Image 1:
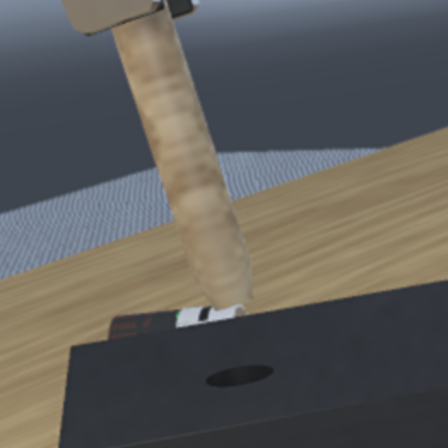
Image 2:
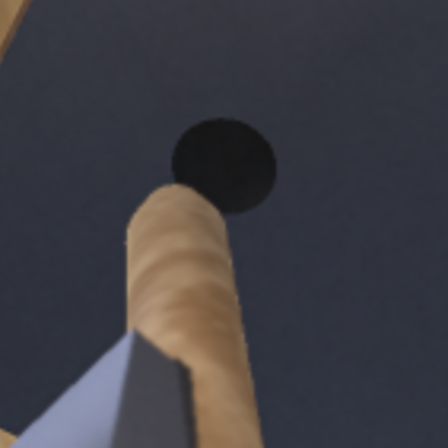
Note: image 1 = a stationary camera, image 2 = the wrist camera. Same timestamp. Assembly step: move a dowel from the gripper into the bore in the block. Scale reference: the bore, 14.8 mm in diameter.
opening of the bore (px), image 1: [239, 375]
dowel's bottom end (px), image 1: [233, 304]
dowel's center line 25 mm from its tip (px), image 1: [196, 189]
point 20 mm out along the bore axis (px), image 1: [223, 284]
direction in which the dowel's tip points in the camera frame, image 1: [0.30, 0.95, 0.09]
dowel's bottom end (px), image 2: [174, 214]
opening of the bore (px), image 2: [224, 167]
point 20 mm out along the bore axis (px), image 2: [202, 234]
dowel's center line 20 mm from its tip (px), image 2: [180, 285]
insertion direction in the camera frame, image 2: [0.09, -0.34, 0.93]
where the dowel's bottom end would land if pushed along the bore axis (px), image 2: [194, 160]
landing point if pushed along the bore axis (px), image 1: [246, 379]
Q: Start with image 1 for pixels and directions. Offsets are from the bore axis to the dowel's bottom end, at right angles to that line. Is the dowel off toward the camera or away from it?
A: toward
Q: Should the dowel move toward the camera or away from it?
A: away
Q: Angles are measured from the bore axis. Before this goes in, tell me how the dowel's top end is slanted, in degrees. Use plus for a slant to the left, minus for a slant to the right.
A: +8°
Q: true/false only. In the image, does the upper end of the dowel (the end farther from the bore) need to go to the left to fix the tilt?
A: false
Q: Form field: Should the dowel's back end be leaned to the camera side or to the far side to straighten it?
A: The back end should be leaned 9° to the camera side.
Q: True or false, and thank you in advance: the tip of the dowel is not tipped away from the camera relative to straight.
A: True
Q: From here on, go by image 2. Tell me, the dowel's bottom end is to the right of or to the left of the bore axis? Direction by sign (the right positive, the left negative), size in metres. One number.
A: -0.0041
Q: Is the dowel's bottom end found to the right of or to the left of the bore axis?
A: left
